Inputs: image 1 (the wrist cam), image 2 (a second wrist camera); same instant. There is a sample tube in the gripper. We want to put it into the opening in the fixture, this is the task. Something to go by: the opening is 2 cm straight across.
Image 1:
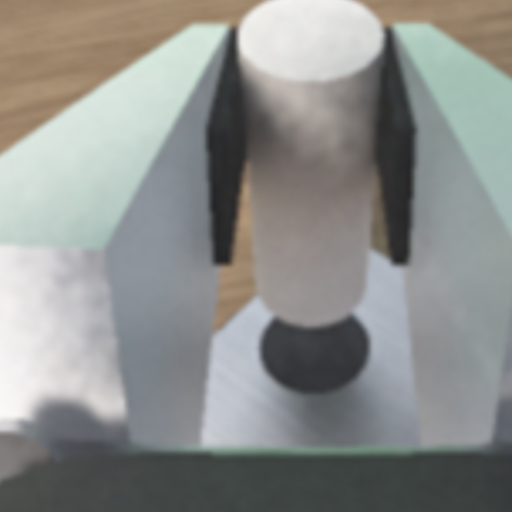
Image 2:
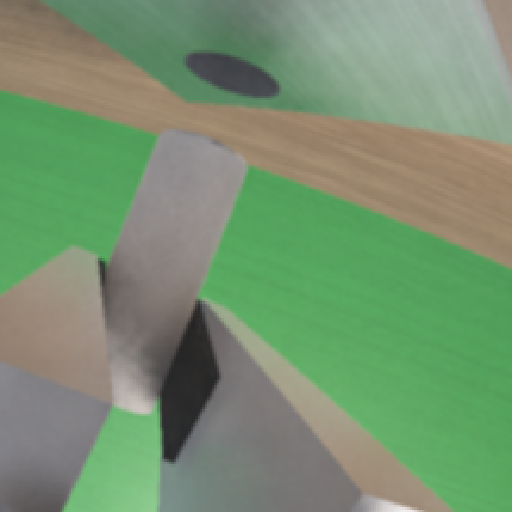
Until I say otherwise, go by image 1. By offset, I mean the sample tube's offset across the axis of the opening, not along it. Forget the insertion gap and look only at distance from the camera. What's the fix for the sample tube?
Move it toward the camera.
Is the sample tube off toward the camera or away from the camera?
away from the camera
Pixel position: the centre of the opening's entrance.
[314, 346]
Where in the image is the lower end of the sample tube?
[311, 284]
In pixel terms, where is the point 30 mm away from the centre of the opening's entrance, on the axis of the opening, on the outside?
[306, 238]
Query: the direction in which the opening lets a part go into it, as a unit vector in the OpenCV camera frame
[0.06, 0.74, 0.67]
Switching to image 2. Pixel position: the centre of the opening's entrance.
[231, 75]
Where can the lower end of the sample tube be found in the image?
[205, 147]
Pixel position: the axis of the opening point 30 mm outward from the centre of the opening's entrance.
[184, 215]
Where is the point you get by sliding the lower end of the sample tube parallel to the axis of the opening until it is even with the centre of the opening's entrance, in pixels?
[228, 78]
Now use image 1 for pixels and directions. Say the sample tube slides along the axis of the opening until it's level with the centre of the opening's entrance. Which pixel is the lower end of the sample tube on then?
[314, 336]
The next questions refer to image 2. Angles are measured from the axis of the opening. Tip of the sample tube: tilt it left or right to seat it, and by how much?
Left by 2°
